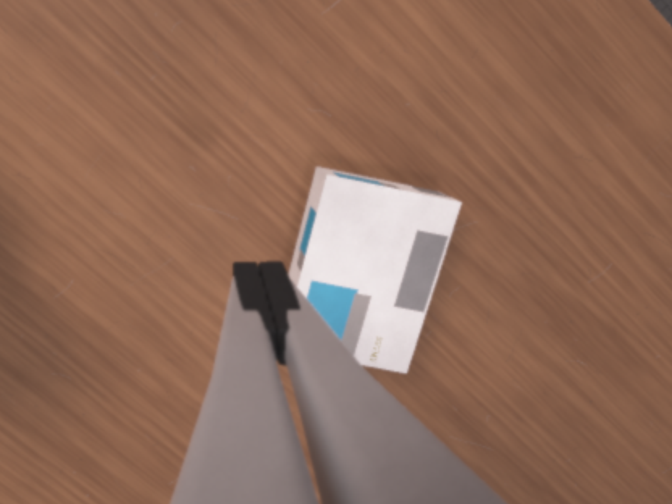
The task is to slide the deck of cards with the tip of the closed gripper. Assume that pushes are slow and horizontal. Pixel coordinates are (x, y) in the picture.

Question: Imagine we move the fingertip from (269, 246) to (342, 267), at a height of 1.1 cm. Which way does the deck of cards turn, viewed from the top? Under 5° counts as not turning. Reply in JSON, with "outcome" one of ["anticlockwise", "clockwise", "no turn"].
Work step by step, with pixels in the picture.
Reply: In the picture, it goes mostly right.
The center of mass is at (361, 269).
The push's line passes through the center of mass.
Pushing right, through the center of mass, slides it with almost no turn.
Answer: {"outcome": "no turn"}
